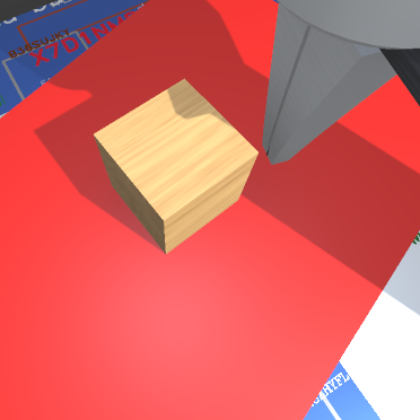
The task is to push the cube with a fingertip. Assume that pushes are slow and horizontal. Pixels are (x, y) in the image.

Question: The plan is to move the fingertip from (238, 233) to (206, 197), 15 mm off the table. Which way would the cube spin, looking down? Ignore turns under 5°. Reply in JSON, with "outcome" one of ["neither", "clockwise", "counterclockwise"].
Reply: {"outcome": "counterclockwise"}
